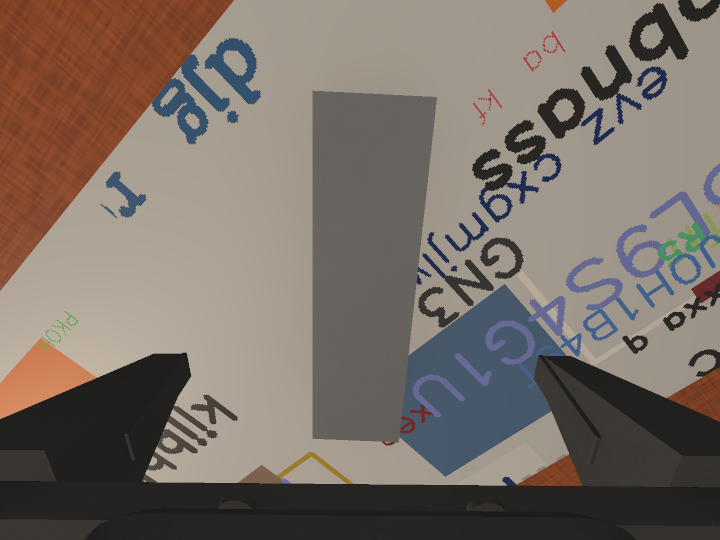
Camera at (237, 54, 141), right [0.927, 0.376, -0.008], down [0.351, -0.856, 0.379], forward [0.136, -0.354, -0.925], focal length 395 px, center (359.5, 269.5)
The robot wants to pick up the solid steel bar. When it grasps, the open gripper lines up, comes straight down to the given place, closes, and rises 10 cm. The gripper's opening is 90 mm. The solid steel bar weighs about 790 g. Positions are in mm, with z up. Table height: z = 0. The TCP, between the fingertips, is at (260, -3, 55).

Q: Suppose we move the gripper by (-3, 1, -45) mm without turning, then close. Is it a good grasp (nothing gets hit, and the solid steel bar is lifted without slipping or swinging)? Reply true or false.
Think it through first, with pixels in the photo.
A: Open fingertips: (232, 286) and (479, 287)
Their height above the table: 10 mm
Way in: clear.
The fingers overlap it by 15 mm from their tips.
Width at the pads: 33 mm
Once gripped, the pads press on it head-on.
Weight: about 790 g
Center of mass: (363, 282), 3 mm horizontally from the middle of where it's gripped
The pads can hold that.
Answer: true

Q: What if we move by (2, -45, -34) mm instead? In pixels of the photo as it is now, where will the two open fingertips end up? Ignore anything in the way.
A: (205, 403) and (440, 405)

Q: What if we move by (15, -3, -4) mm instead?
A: (246, 382) and (571, 385)

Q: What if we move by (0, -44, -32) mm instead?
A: (198, 402) and (438, 403)

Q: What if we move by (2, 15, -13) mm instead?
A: (229, 296) and (552, 298)

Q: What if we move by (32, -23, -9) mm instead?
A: (285, 436) and (573, 438)

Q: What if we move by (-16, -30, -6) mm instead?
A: (122, 411) and (425, 414)

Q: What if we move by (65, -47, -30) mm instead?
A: (354, 463) and (583, 465)
